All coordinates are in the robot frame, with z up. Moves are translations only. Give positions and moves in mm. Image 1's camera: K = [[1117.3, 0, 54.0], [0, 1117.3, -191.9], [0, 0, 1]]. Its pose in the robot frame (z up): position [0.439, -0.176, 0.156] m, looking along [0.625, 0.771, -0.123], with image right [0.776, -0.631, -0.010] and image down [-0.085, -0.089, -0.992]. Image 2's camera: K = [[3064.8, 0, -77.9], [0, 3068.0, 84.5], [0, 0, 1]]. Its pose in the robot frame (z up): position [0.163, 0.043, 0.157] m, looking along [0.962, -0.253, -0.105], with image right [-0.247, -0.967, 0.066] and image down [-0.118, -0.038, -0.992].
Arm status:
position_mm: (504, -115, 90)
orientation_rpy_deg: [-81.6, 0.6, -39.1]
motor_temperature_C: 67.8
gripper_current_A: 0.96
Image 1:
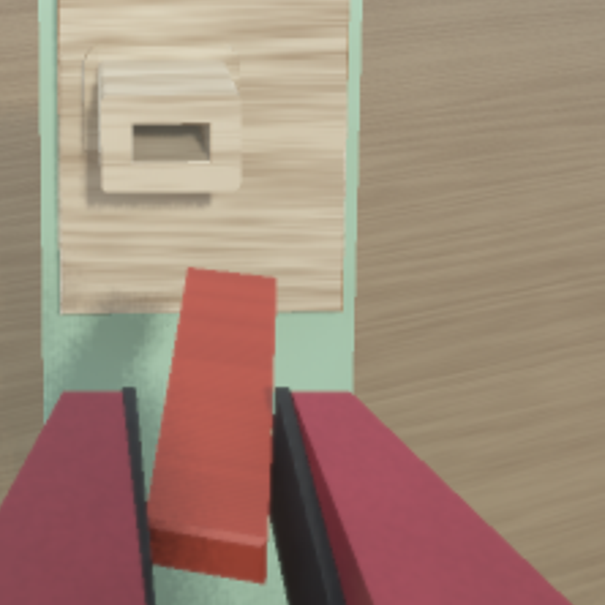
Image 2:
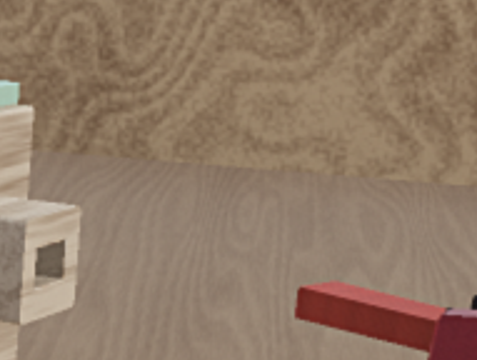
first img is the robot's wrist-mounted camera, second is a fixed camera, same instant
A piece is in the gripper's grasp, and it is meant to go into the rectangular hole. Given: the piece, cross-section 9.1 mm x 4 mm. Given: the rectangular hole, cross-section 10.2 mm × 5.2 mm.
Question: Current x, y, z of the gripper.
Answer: (504, -115, 90)
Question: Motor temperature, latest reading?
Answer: 67.8 C
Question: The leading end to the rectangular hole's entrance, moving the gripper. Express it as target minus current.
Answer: (20, 29, 0)
